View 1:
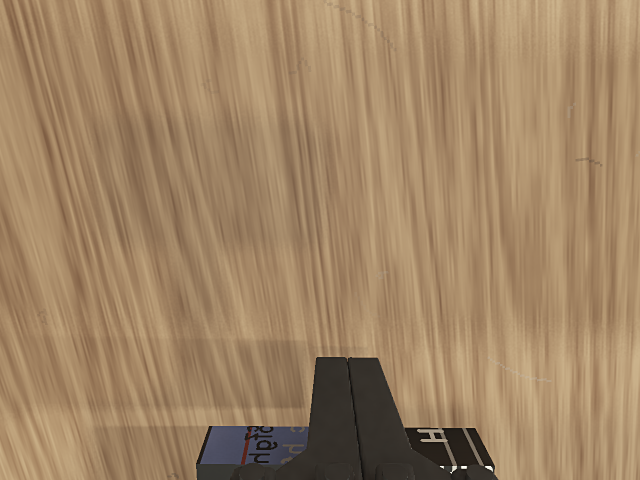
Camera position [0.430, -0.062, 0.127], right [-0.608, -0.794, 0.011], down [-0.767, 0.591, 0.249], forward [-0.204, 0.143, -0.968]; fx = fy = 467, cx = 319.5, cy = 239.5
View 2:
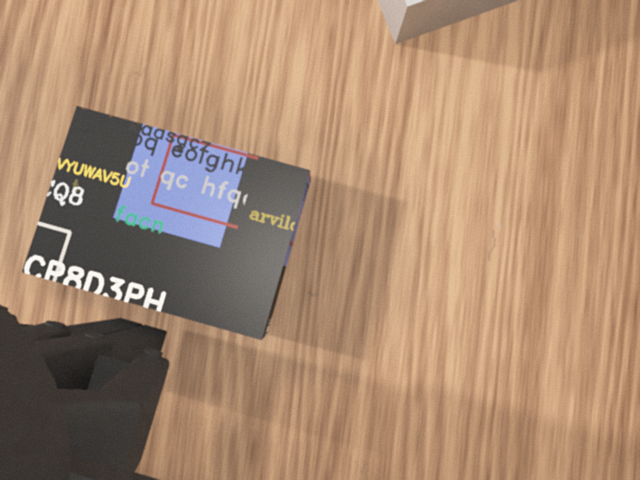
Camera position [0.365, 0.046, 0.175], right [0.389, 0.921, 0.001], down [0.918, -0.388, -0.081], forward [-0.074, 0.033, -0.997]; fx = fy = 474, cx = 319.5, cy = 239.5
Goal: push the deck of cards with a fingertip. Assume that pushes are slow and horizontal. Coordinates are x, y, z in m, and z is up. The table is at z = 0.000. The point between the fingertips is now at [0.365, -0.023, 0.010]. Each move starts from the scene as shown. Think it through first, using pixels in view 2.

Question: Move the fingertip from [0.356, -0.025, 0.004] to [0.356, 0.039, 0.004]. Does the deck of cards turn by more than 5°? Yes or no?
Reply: Center of mass: [174, 223]
Path: [126, 332] to [290, 263]
Looking along the push, its line passes 0.029 m right of the center of mass.
Pushing on the right turns it counterclockwise.
Answer: Yes

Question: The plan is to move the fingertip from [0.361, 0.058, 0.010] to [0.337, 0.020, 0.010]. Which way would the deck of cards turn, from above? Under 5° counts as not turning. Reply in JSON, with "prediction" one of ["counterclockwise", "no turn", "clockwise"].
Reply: Center of mass: [174, 223]
Path: [346, 252] to [218, 232]
Looking along the push, its line passes 0.001 m left of the center of mass.
That leaves almost no lever to turn it.
Answer: {"prediction": "no turn"}

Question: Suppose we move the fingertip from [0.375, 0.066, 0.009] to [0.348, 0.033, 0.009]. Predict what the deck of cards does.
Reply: Center of mass: [174, 223]
Path: [382, 281] to [264, 248]
The line of the push goes through the center of mass.
That leaves almost no lever to turn it.
Answer: It slides along with almost no turn.
